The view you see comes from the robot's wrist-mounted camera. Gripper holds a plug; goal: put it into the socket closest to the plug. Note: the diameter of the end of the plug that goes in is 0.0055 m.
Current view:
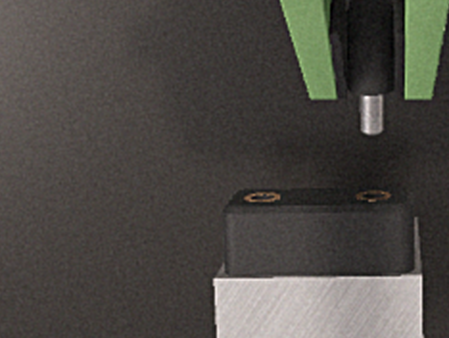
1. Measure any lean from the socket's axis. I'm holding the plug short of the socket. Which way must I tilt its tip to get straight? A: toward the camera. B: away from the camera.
A
